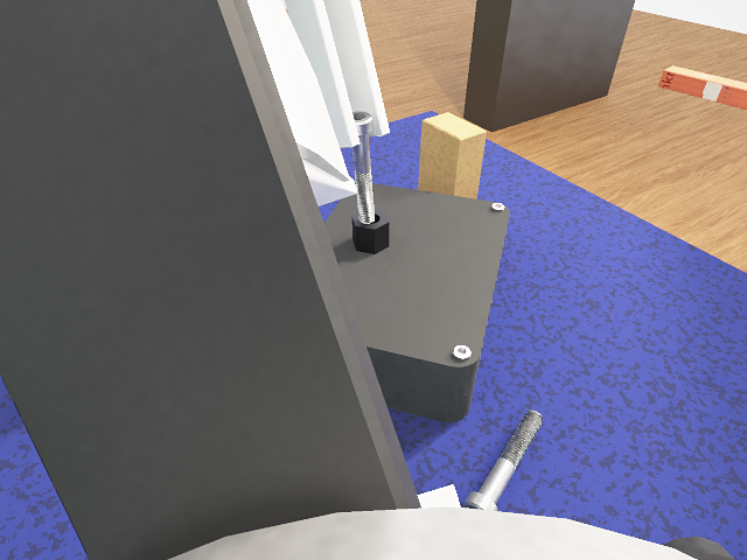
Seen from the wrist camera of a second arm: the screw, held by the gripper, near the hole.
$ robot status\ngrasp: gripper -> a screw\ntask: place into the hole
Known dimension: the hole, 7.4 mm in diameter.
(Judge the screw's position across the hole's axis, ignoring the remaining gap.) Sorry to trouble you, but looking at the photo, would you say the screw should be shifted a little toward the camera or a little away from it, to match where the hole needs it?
away

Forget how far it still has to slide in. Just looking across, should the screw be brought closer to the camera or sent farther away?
farther away

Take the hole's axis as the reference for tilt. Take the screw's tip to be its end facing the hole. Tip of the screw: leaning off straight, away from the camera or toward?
Away

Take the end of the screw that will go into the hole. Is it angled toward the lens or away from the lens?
Away from the lens

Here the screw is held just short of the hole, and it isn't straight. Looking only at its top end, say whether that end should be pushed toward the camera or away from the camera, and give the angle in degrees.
Away from the camera, 3°

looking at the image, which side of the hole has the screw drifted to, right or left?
left

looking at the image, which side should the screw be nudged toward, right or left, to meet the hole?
right

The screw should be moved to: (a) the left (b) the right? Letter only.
b

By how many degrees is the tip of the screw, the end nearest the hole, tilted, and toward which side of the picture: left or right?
3° to the right

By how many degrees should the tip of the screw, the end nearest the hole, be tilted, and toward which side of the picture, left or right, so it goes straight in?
3° to the left
